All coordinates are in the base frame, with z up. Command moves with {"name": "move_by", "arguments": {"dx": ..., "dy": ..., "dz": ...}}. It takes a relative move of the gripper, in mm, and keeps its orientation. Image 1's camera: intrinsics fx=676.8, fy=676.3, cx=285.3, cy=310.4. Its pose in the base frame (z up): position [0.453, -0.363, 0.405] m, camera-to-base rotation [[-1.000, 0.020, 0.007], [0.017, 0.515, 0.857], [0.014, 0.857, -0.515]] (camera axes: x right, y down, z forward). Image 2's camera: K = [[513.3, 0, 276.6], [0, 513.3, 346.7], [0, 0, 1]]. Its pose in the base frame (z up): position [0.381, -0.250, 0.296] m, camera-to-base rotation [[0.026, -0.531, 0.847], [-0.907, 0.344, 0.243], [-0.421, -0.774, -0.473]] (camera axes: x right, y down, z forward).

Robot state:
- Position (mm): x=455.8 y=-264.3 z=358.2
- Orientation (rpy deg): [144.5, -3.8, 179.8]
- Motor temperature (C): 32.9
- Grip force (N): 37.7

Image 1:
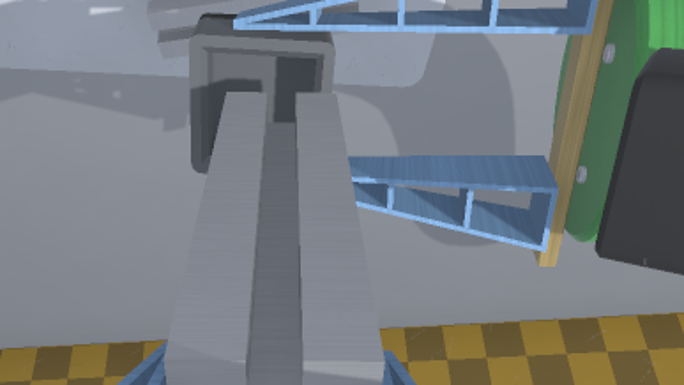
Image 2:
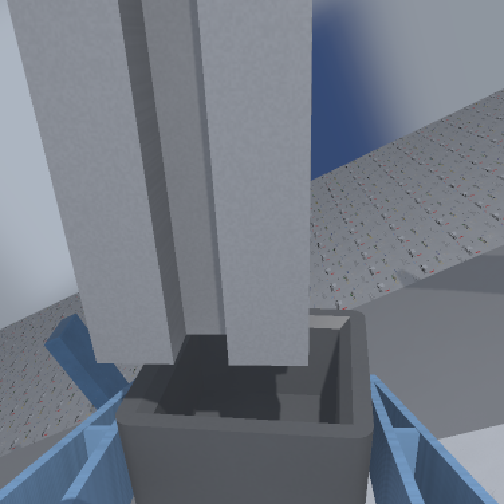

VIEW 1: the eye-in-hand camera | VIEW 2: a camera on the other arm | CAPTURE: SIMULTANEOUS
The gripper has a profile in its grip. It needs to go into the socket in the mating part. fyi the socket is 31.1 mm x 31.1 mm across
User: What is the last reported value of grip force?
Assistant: 37.7 N

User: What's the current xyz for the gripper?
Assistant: x=455.8 y=-264.3 z=358.2

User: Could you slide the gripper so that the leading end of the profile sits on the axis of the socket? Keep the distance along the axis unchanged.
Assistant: {"name": "move_by", "arguments": {"dx": 6.1, "dy": -5.2, "dz": -2.3}}
